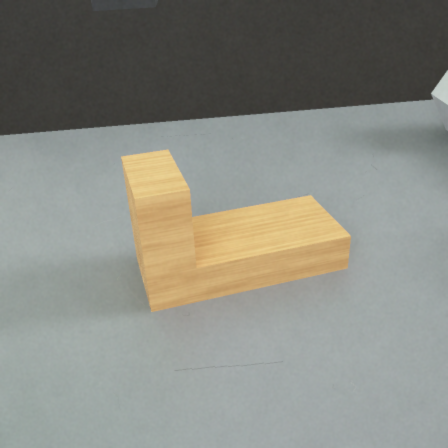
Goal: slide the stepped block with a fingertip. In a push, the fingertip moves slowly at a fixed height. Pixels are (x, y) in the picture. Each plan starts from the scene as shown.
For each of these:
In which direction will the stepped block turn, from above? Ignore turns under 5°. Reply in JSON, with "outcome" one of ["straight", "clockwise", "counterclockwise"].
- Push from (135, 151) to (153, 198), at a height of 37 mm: {"outcome": "counterclockwise"}
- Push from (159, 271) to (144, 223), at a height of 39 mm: {"outcome": "clockwise"}
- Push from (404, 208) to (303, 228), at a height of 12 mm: {"outcome": "straight"}
